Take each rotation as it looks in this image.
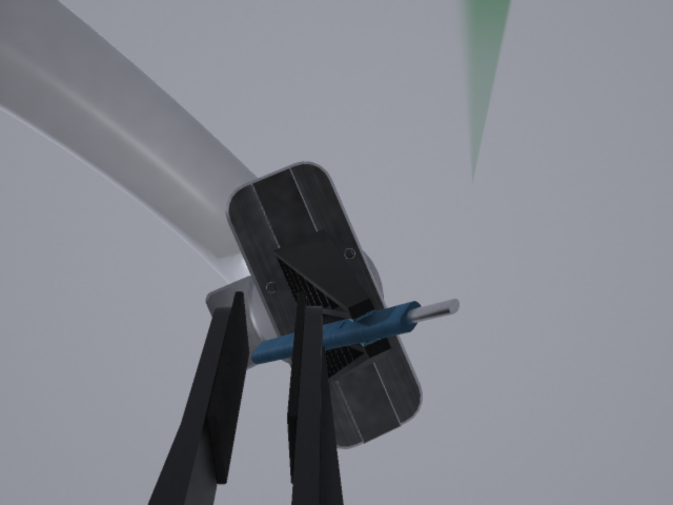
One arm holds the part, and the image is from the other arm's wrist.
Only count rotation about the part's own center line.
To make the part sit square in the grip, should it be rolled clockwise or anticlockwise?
clockwise

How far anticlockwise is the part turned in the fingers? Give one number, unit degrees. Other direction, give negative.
19
